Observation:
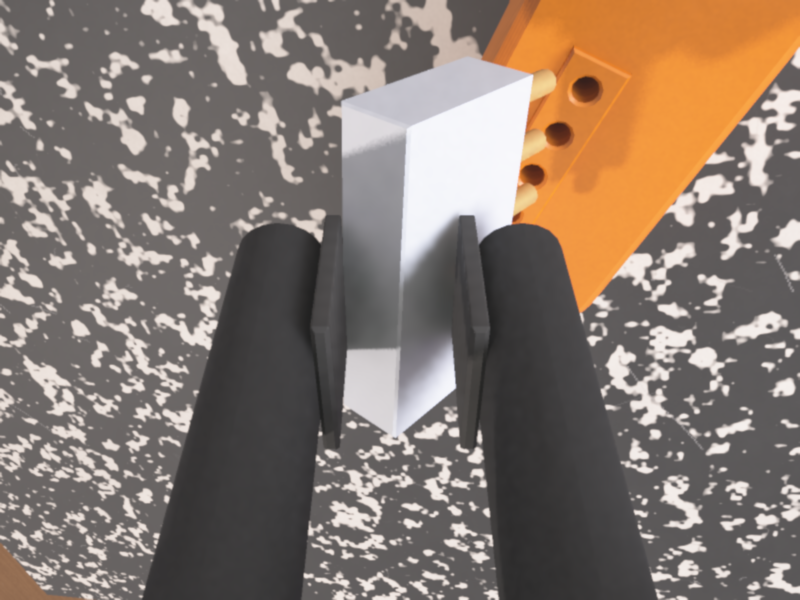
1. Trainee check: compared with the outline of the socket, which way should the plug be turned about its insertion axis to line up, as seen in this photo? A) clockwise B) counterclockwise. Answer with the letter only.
A
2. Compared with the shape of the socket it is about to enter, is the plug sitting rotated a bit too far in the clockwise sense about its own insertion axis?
No
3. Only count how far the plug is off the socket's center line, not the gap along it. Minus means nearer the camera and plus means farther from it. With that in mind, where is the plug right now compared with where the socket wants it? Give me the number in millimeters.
-5.0 mm
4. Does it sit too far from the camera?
No.
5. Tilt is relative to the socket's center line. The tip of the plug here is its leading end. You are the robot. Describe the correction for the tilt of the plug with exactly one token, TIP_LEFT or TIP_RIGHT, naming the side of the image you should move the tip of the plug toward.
TIP_LEFT
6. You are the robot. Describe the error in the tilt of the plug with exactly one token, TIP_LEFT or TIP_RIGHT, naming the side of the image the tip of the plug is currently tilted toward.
TIP_RIGHT
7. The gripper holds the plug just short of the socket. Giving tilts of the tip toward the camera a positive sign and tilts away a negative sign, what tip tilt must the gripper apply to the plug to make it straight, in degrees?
+5°
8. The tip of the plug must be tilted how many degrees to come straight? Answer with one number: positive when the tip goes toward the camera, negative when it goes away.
+5°
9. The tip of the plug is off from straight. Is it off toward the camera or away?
away
